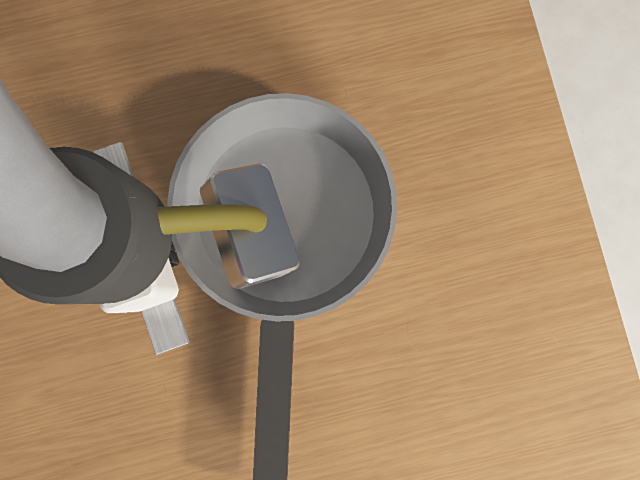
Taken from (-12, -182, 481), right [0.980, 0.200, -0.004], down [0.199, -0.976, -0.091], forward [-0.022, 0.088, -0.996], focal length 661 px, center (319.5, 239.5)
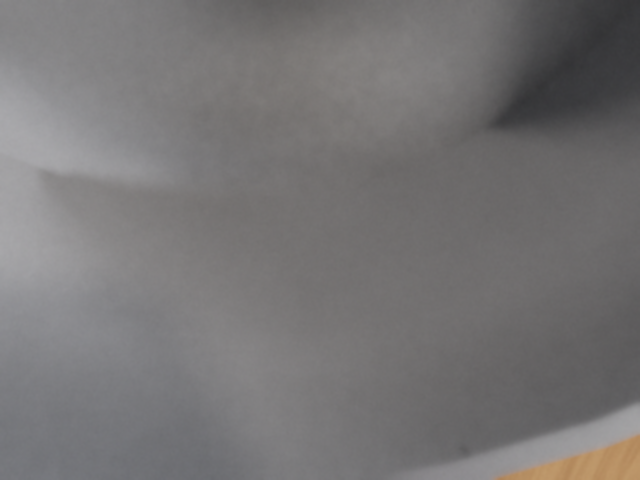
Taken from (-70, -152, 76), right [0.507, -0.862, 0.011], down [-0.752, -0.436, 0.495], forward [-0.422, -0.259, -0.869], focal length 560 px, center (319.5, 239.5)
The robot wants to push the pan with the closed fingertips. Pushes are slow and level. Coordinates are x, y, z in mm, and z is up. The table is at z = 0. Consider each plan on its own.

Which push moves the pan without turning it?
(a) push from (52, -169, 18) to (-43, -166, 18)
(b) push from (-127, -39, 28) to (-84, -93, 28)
(b)
